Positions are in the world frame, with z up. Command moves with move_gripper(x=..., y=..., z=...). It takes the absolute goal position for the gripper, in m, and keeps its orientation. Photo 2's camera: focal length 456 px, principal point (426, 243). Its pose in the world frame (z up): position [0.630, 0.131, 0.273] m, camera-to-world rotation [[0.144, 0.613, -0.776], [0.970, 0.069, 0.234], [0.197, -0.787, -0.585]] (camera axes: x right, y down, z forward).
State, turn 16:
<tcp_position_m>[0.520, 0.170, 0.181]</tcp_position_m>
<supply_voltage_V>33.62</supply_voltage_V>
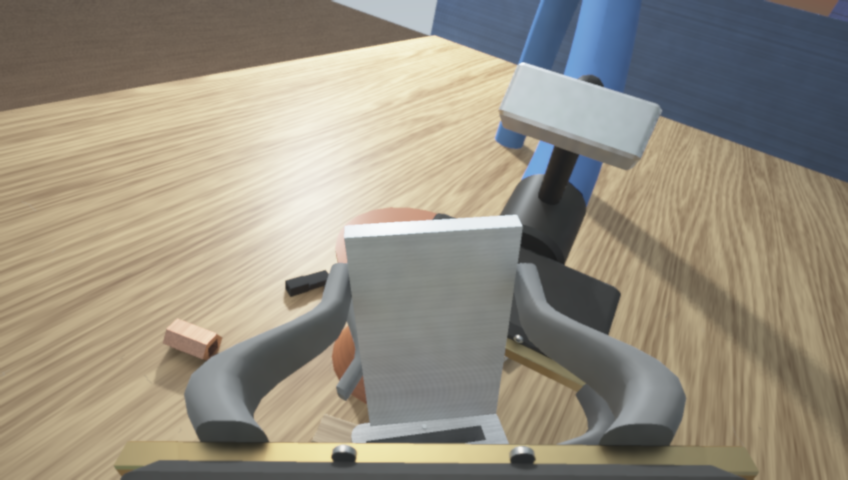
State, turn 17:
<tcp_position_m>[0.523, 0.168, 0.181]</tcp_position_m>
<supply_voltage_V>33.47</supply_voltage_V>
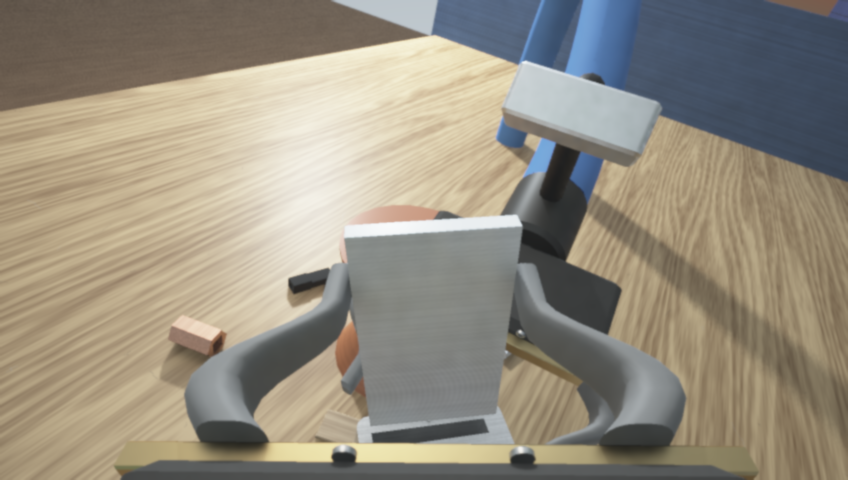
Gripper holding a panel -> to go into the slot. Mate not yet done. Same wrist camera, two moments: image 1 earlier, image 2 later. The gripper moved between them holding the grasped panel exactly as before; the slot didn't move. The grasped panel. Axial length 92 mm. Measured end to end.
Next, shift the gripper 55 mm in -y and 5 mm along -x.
move_gripper(x=0.518, y=0.113, z=0.181)
